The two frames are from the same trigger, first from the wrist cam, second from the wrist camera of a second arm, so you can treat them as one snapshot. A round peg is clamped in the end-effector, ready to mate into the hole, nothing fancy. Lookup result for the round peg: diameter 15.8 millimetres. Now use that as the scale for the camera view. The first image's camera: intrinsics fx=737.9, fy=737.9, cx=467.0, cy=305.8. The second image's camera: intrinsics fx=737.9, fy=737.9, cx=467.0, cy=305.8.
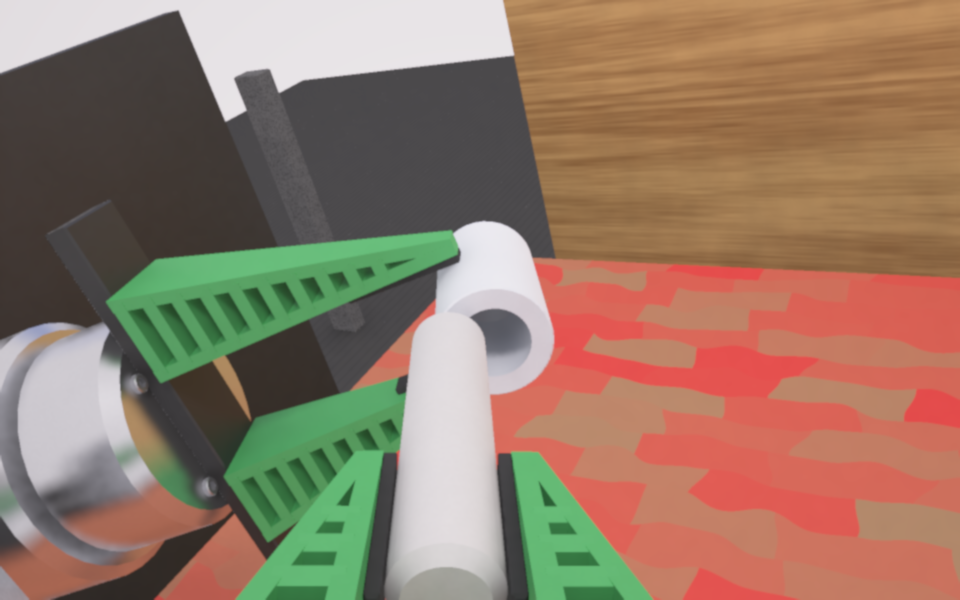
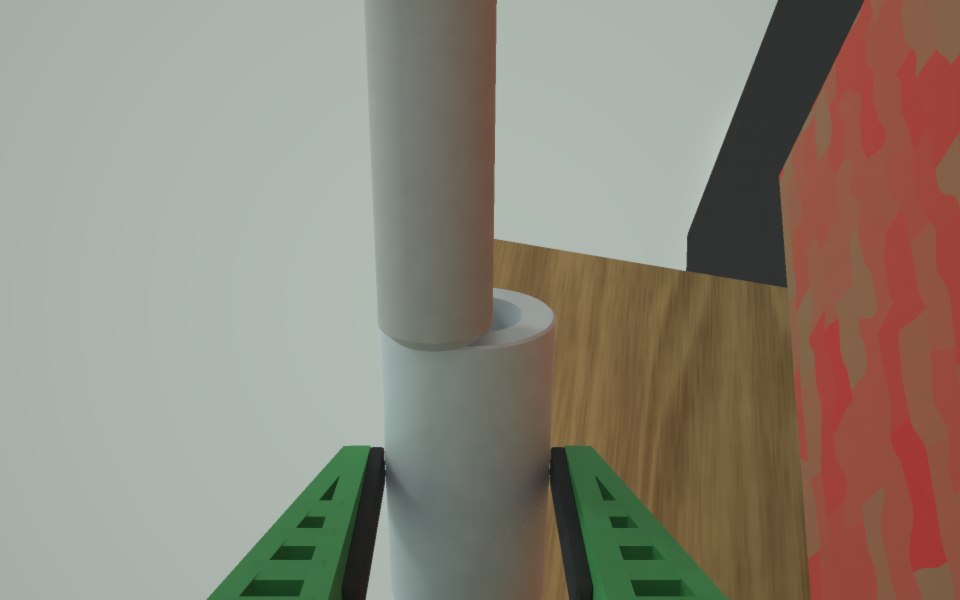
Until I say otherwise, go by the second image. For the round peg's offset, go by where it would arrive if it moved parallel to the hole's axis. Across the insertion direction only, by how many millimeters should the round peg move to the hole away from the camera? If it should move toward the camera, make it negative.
+8.9 mm

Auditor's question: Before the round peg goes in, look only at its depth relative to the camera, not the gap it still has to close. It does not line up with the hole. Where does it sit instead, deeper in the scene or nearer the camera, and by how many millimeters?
Nearer the camera, 8.9 mm

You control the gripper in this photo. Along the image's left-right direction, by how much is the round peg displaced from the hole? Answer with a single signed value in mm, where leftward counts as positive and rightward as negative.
+4.6 mm
